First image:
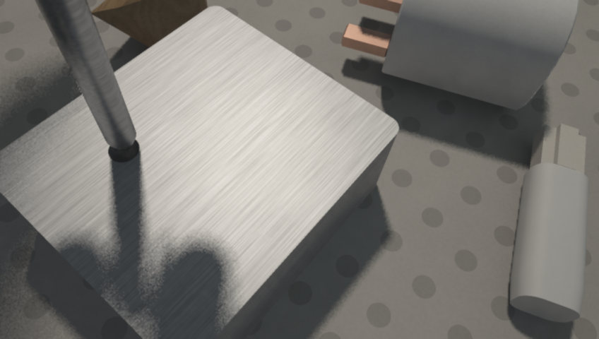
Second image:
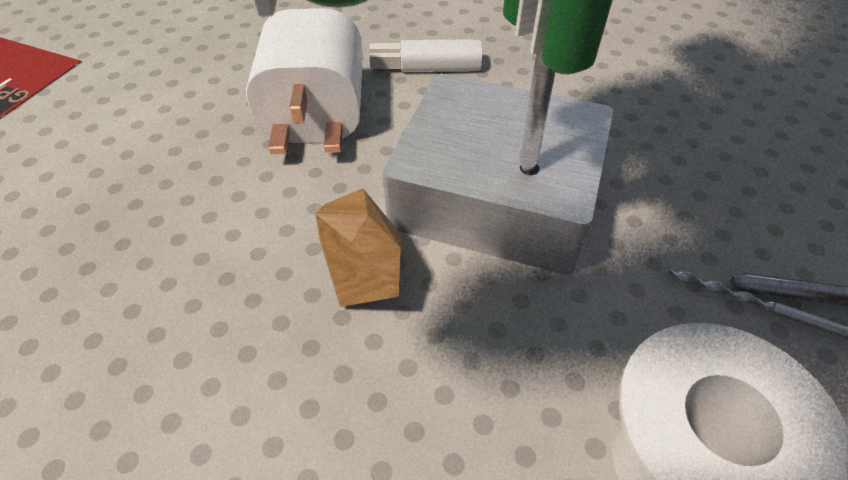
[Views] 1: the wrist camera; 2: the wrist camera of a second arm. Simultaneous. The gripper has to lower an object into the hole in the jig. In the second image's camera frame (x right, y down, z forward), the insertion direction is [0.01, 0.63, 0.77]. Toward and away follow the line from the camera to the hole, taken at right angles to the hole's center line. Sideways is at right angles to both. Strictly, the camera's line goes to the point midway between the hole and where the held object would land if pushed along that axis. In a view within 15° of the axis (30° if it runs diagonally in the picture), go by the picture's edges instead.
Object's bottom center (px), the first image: [124, 144]
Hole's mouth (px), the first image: [123, 149]
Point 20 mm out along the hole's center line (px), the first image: [91, 89]
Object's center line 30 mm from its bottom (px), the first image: [82, 48]
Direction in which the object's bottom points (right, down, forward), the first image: [-0.12, 0.46, 0.88]
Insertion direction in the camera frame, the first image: [-0.05, 0.50, 0.86]
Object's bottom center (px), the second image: [526, 168]
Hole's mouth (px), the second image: [529, 168]
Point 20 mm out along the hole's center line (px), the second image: [539, 121]
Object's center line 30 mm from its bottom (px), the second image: [541, 89]
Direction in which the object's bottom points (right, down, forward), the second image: [0.00, 0.69, 0.72]
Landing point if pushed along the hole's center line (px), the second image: [526, 169]
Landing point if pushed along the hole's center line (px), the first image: [125, 145]

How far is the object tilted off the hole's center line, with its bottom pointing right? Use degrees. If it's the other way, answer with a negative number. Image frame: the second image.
1

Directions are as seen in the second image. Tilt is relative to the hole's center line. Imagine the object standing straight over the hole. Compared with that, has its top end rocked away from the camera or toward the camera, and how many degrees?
Away from the camera, 5 degrees.

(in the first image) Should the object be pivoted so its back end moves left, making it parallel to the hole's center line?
Yes

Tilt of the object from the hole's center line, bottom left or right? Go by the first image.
Left
